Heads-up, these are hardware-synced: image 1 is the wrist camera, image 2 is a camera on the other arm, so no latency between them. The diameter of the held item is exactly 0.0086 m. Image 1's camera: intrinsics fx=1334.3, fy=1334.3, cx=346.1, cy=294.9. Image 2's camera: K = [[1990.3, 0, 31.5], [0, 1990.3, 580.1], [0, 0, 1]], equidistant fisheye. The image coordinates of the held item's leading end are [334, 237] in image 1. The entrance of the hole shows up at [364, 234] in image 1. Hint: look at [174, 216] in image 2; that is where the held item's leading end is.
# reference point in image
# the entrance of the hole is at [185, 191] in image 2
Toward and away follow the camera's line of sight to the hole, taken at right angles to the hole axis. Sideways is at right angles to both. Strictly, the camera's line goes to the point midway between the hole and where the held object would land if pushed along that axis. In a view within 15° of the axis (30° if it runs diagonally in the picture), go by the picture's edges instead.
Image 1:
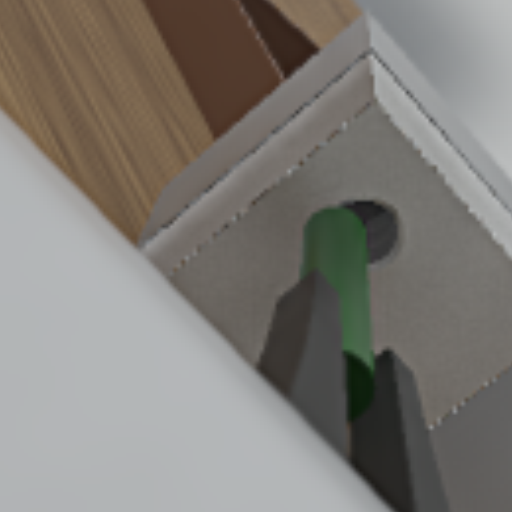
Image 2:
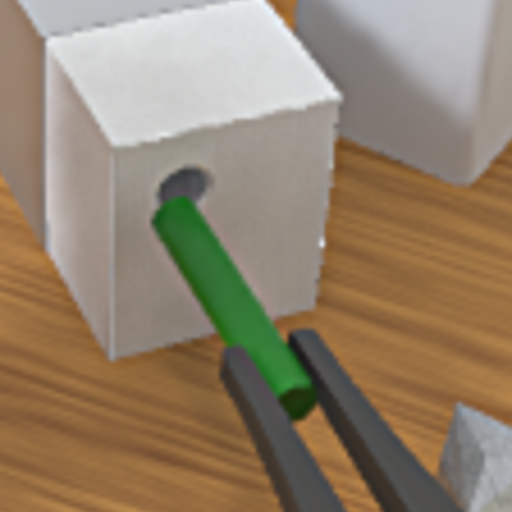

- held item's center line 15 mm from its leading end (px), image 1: [334, 274]
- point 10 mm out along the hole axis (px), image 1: [365, 258]
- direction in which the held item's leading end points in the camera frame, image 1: [0.00, -0.36, 0.93]
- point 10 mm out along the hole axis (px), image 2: [208, 227]
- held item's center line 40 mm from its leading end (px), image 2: [271, 370]
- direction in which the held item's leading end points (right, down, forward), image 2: [-0.34, -0.73, 0.60]
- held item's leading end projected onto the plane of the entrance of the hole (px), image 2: [168, 207]
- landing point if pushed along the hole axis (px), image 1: [334, 230]

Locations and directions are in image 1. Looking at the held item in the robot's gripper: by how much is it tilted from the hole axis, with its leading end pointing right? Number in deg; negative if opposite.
0

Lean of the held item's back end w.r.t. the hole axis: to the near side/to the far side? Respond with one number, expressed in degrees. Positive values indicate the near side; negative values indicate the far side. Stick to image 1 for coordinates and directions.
0

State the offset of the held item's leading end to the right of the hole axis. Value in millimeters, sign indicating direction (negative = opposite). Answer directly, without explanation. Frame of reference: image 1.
-4.0

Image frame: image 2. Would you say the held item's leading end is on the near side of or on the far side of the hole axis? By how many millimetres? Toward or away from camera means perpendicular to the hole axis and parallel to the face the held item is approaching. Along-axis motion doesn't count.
far side, 1.0 mm

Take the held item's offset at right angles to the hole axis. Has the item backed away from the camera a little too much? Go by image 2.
Yes
